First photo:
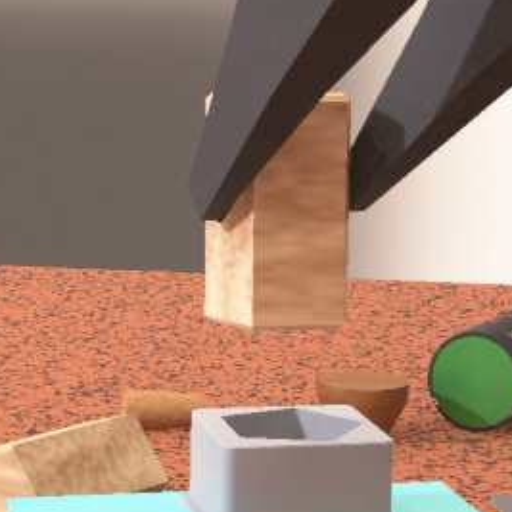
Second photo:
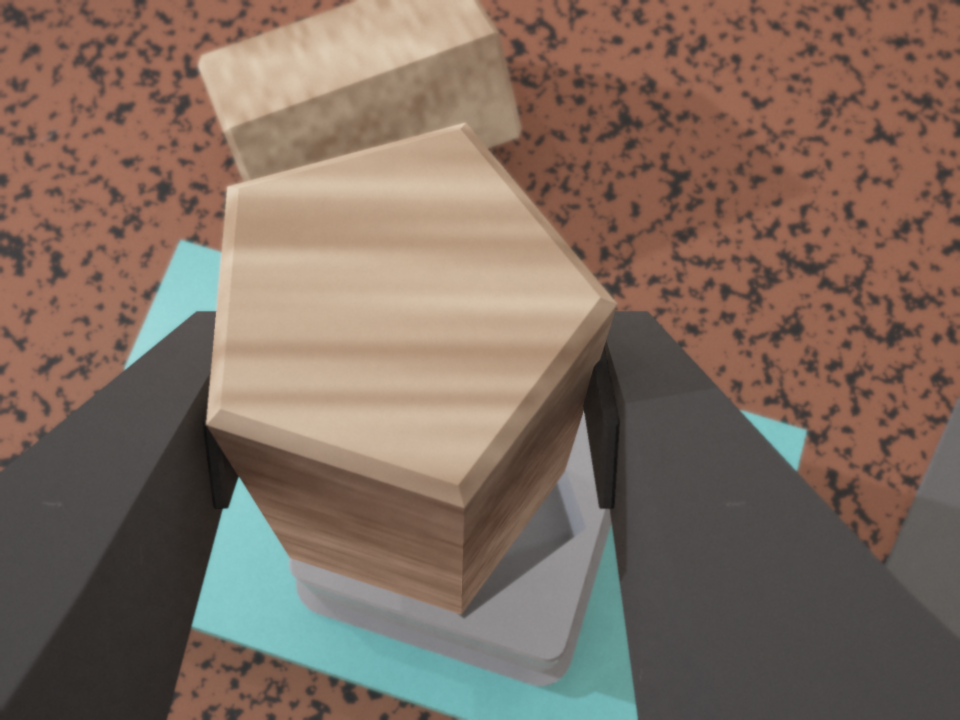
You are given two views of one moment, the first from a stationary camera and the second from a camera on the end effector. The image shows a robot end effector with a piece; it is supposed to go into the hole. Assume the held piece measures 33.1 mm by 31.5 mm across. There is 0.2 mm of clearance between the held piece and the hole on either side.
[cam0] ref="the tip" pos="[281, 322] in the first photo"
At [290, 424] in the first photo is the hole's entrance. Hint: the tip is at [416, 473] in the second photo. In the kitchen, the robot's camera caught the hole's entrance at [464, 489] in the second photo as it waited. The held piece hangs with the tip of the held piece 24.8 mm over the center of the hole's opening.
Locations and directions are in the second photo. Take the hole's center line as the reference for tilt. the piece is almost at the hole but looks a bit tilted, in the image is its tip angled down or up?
its tip is angled down.
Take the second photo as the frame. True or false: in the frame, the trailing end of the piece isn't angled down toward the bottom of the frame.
True
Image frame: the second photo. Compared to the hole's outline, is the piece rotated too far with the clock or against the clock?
against
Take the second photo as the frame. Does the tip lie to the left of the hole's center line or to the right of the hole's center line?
left
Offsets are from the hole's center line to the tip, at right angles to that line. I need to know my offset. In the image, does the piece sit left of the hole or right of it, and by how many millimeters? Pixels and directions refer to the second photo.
Left of it, 5 mm
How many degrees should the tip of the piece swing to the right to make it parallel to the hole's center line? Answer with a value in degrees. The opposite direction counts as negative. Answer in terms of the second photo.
1
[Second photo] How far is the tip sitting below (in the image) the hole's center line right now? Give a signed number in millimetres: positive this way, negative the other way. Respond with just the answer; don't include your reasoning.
3
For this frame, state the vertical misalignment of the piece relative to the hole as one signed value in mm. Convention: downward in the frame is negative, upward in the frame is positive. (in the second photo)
-3 mm
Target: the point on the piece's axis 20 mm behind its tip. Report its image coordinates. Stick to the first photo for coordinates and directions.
[283, 232]
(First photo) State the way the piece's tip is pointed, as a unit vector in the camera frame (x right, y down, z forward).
[-0.01, 0.98, 0.20]
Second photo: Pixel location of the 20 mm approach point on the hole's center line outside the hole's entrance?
[462, 455]
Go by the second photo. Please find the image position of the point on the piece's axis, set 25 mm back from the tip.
[408, 403]
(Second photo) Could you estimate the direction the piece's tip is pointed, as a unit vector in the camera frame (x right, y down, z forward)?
[-0.02, 0.36, 0.93]
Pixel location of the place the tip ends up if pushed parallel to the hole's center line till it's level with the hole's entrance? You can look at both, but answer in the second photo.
[425, 513]
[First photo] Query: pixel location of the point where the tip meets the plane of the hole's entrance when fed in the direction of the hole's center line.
[278, 430]
